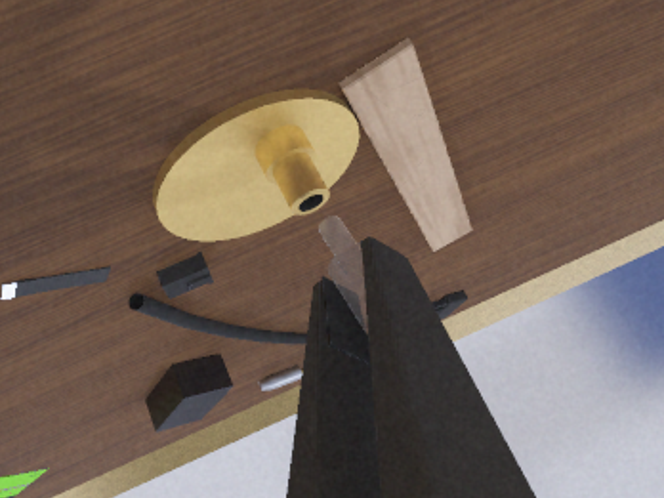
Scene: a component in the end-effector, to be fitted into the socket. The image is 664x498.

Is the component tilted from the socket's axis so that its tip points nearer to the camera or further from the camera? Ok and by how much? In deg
2.4 degrees further
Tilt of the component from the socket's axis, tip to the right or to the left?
left
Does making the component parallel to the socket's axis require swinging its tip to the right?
yes
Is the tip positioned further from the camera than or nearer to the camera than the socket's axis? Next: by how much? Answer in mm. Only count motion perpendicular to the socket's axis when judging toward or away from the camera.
2.5 mm further
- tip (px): (328, 223)
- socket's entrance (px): (311, 203)
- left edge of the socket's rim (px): (299, 209)
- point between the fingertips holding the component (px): (358, 268)
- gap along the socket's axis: 6.7 mm
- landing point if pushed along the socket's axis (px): (317, 203)
